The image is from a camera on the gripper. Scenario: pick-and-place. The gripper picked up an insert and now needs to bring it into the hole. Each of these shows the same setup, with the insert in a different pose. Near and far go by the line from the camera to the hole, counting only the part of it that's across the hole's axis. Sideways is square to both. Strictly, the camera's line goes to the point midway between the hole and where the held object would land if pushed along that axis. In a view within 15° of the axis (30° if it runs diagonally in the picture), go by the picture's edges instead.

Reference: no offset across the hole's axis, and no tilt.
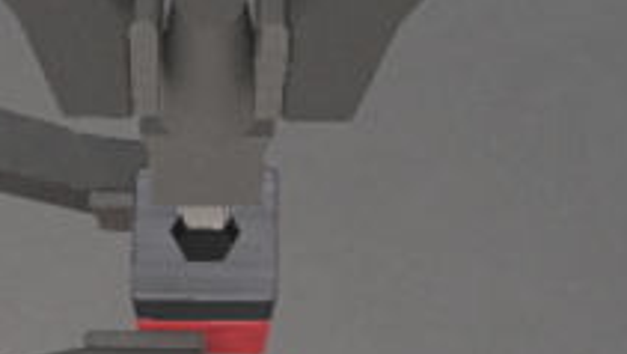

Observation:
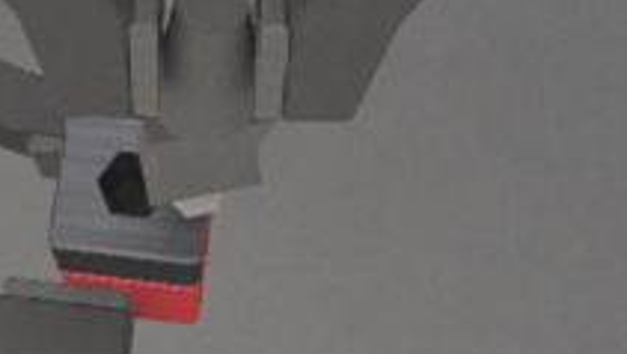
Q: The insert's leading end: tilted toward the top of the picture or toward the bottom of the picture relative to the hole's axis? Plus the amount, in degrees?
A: Up, 1°

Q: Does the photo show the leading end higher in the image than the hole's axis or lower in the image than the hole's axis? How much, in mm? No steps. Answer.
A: Lower, 0.9 mm

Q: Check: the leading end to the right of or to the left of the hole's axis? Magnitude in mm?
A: Right, 6.6 mm

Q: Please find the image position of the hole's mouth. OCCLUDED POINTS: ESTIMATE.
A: (133,184)

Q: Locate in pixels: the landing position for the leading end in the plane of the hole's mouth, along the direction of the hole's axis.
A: (196,193)

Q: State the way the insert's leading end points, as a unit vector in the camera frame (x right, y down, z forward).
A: [-0.06, 0.29, 0.95]

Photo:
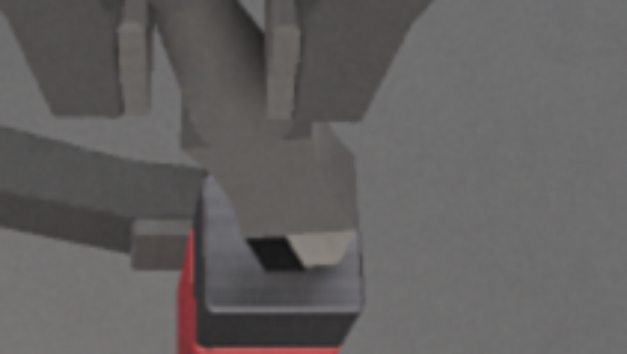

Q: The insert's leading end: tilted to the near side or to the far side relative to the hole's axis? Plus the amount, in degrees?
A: Far side, 8°

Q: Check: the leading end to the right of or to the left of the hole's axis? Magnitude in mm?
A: Right, 3.5 mm

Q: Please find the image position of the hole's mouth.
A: (283,239)

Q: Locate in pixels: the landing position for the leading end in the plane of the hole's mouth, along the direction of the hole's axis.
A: (319,242)

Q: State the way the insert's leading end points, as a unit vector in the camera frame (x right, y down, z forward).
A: [0.21, 0.41, 0.89]

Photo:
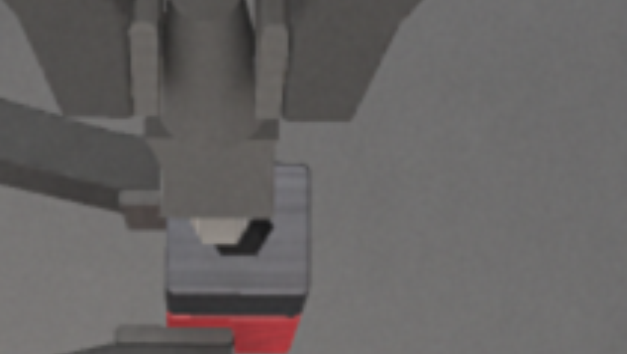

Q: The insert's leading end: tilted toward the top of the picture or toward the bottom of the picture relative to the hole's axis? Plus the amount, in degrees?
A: Down, 1°

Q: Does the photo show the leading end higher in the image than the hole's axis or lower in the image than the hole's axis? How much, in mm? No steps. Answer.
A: Lower, 2.8 mm

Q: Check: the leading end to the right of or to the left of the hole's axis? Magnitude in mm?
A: Left, 2.4 mm

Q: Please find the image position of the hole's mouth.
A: (238,226)

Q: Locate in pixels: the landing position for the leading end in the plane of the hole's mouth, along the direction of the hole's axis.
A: (217,249)

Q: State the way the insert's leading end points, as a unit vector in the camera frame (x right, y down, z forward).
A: [-0.01, 0.36, 0.93]

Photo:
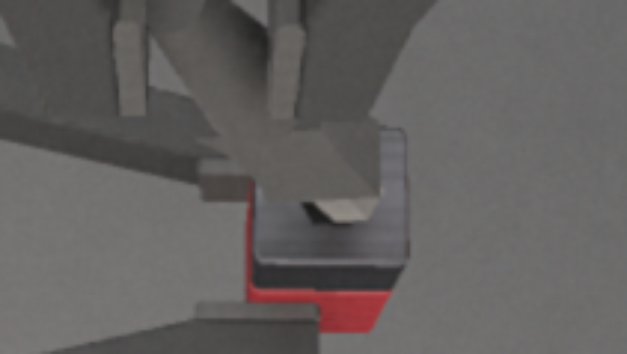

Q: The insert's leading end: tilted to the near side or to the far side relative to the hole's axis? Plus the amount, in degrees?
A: Far side, 7°

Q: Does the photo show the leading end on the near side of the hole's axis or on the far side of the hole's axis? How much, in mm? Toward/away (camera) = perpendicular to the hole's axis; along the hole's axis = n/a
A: Near side, 0.8 mm

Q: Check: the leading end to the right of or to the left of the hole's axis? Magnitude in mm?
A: Right, 2.0 mm

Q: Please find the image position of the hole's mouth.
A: (332,193)

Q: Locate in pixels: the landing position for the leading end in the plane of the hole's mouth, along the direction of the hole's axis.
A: (347,205)

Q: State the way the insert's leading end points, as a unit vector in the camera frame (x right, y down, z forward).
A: [0.27, 0.31, 0.91]

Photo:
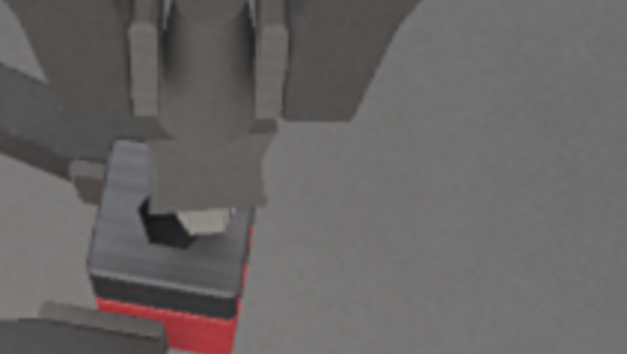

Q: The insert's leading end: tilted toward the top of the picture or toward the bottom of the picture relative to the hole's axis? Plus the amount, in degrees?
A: 0°

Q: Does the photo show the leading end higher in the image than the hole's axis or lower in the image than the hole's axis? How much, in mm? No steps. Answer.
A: Higher, 0.2 mm

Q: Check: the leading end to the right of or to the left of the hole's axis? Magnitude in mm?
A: Right, 3.2 mm

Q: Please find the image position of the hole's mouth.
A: (174,215)

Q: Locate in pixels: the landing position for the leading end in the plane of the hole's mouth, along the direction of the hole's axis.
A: (204,213)

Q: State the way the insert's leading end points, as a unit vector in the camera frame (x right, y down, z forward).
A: [-0.04, 0.34, 0.94]

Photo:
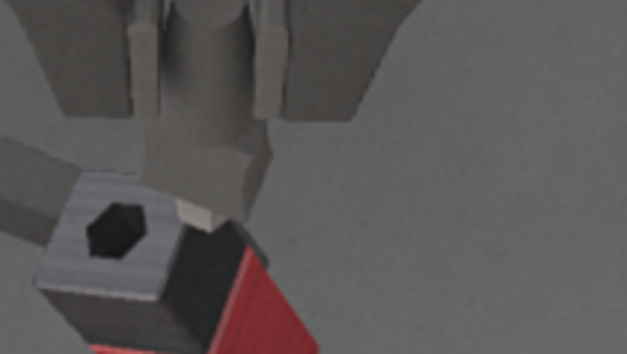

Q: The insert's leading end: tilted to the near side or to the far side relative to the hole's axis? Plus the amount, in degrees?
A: Far side, 30°

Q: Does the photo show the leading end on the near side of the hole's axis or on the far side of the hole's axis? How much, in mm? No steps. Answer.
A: Near side, 7.1 mm

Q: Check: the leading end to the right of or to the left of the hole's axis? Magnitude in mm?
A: Right, 9.4 mm

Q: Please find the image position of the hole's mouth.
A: (116,230)

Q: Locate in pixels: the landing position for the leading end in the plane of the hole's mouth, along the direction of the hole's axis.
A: (217,216)

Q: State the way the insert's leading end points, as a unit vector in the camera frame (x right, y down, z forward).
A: [-0.04, 0.33, 0.94]

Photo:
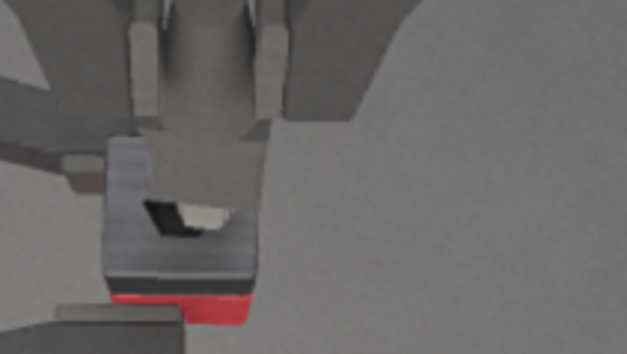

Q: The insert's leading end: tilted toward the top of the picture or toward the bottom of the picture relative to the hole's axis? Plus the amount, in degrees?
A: Down, 3°

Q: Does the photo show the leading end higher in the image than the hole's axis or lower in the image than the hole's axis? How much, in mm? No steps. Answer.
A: Higher, 0.2 mm

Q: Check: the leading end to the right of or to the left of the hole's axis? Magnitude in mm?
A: Right, 2.6 mm

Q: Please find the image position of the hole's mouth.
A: (181,204)

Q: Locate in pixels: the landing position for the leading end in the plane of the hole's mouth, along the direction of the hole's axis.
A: (205,203)

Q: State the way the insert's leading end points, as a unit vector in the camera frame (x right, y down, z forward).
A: [-0.04, 0.33, 0.94]
